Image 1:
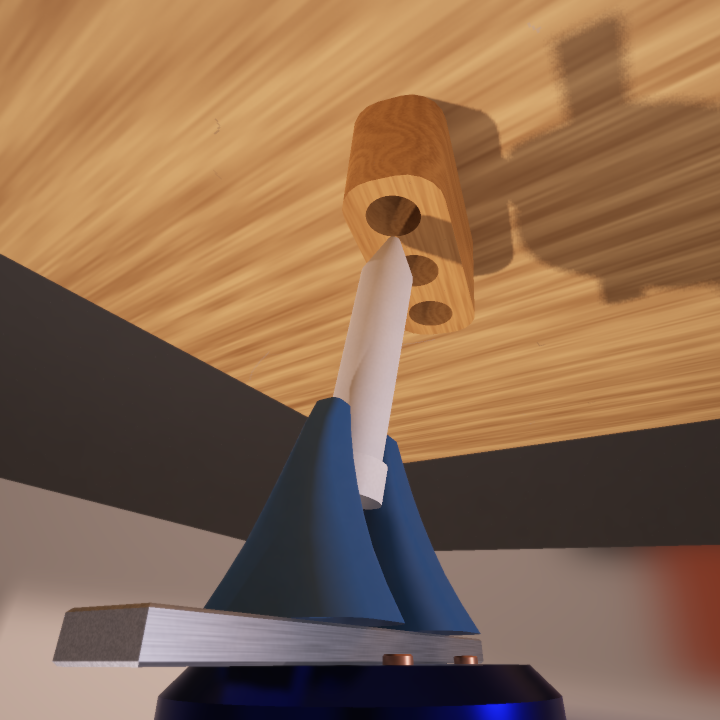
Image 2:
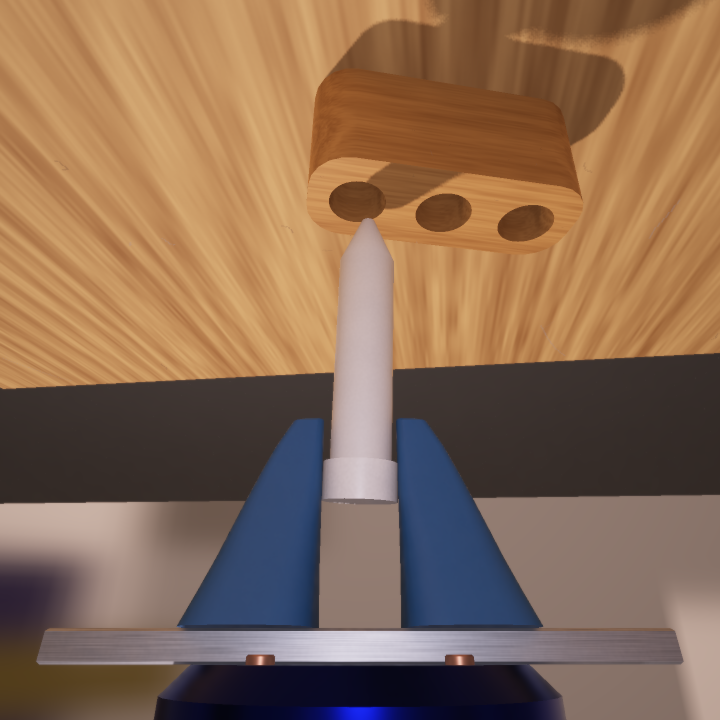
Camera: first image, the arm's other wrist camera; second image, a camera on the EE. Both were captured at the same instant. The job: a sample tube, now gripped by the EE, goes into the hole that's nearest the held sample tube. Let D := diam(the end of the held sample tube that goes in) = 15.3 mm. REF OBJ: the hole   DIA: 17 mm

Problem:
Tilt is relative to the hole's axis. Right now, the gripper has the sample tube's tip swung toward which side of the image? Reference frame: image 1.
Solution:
Right
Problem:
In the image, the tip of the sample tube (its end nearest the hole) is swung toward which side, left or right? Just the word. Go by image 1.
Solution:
right
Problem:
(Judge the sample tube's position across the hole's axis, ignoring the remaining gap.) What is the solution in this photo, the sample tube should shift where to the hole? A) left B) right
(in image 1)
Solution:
A
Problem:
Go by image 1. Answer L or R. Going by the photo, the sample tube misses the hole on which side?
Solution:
R
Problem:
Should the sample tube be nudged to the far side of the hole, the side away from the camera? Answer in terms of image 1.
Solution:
No
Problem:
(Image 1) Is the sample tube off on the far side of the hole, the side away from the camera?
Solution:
Yes
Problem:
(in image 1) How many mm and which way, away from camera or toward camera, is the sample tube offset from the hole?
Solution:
3.3 mm away from the camera.
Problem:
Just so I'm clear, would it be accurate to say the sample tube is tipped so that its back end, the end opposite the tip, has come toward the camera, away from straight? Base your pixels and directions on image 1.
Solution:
No
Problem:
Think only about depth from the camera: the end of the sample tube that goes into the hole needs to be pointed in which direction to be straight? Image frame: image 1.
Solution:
Away from the camera
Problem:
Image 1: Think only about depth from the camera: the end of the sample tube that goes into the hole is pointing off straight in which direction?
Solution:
Toward the camera
